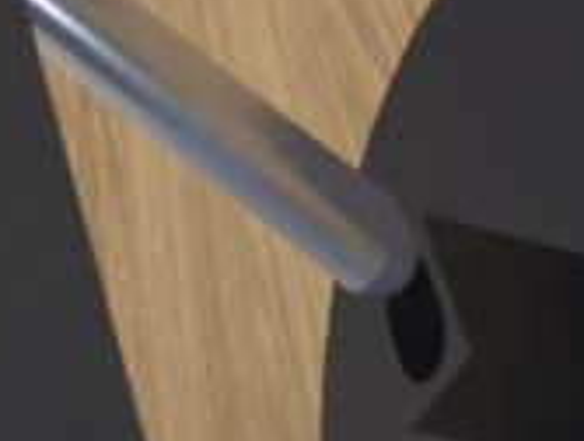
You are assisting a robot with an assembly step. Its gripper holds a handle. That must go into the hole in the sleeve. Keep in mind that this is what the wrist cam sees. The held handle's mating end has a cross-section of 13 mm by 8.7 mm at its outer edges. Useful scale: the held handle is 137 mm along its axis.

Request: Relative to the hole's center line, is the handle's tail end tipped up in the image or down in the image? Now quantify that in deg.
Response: 23 degrees up

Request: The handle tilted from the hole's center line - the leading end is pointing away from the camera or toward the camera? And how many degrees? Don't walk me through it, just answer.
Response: 4 degrees toward

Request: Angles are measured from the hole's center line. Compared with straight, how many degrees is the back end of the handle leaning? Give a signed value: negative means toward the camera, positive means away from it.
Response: +4°

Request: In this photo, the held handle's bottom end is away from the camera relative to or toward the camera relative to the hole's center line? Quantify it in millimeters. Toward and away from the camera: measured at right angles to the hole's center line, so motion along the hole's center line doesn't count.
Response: 5 mm toward

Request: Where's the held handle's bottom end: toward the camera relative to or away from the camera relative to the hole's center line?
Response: toward

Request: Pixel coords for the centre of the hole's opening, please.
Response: (414, 317)

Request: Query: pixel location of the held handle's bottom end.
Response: (400, 265)

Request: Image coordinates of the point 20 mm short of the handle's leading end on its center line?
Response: (255, 153)

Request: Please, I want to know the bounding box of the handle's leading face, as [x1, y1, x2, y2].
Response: [385, 236, 416, 294]

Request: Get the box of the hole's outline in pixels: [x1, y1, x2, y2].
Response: [386, 254, 445, 383]

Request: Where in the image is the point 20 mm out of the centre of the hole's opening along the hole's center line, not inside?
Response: (255, 278)

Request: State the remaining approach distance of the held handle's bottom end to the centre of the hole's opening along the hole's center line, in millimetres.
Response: 6 mm

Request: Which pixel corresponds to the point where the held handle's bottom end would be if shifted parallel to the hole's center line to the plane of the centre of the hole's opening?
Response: (445, 276)
